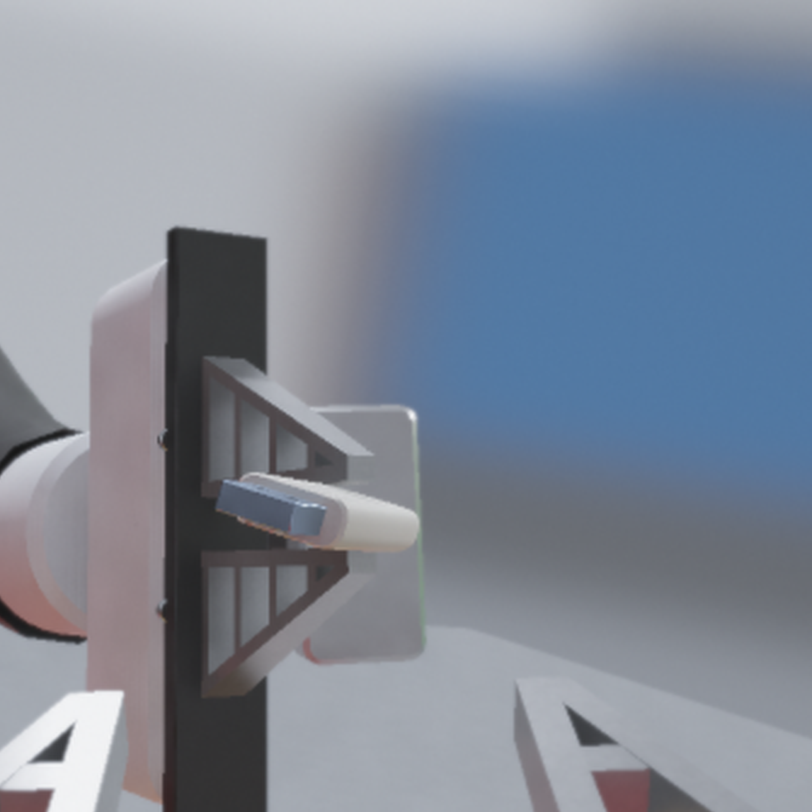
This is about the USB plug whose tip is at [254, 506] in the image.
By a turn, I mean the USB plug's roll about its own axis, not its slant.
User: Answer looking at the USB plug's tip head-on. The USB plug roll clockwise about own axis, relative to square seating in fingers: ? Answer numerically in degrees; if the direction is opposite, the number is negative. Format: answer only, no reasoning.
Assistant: 17.8
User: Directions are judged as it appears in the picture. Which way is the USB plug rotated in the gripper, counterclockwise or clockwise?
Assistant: clockwise
